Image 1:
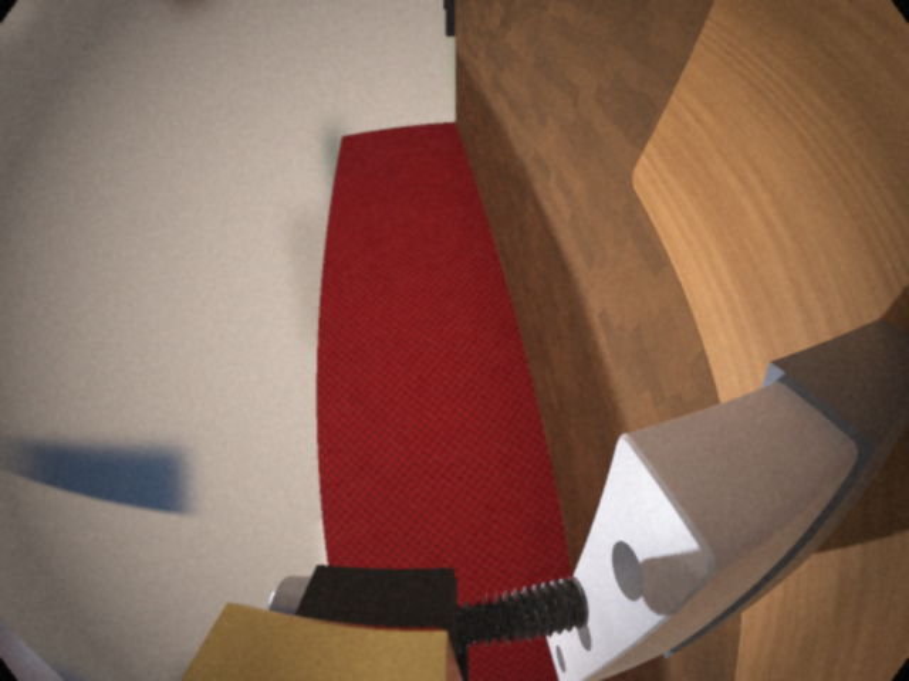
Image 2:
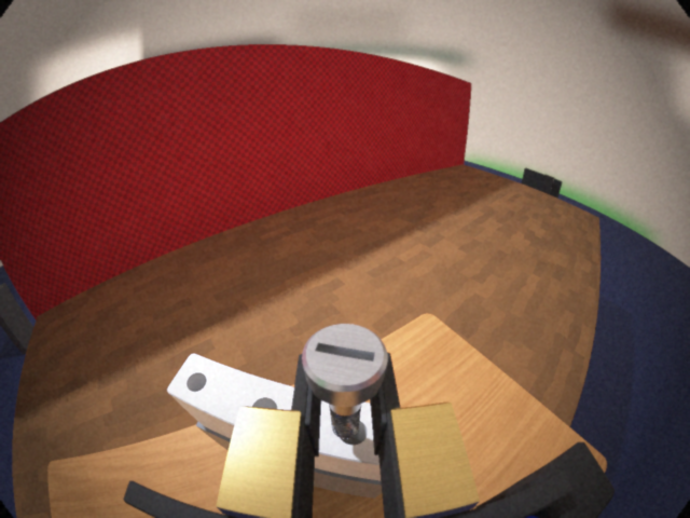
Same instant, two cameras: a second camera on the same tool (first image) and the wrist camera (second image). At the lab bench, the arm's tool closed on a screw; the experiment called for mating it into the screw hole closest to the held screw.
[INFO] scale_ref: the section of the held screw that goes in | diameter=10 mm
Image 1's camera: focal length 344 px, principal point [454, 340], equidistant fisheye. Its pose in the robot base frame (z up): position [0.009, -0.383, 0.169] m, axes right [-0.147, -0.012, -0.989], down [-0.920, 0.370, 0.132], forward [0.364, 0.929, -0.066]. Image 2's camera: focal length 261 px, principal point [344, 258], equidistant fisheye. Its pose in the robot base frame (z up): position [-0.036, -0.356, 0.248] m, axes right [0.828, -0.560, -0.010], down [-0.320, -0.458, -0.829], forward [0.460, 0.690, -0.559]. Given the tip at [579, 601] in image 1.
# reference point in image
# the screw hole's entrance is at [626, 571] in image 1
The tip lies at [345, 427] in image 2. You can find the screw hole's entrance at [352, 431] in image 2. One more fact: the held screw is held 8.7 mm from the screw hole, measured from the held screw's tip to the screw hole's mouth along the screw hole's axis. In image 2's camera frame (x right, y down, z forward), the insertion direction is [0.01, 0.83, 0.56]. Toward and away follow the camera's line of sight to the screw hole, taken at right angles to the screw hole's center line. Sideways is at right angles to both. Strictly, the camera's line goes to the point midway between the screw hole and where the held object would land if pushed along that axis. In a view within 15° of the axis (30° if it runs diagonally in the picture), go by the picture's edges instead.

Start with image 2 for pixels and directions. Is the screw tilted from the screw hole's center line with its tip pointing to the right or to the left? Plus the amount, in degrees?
0 degrees
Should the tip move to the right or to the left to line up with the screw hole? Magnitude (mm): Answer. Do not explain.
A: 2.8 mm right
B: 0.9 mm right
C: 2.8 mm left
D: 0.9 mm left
A
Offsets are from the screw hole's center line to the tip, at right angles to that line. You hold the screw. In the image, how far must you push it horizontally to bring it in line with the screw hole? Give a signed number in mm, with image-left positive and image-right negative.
-2.8 mm
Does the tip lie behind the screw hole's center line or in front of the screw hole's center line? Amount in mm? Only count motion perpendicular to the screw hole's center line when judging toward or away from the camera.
In front, 1.2 mm
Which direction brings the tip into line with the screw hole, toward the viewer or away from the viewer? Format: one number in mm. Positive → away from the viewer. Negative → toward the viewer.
+1.2
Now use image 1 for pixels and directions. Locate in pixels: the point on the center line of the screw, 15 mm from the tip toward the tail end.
[488, 621]
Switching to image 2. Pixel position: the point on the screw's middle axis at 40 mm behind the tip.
[345, 372]
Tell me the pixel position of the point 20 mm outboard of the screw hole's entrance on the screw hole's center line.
[353, 413]
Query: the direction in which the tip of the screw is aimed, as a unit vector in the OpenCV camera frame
[0.00, 0.84, 0.54]
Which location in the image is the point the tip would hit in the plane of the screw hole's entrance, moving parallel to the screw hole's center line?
[345, 434]
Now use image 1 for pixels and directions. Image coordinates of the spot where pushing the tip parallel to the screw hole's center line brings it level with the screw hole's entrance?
[626, 585]
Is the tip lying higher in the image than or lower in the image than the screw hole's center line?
Lower
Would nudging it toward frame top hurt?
No
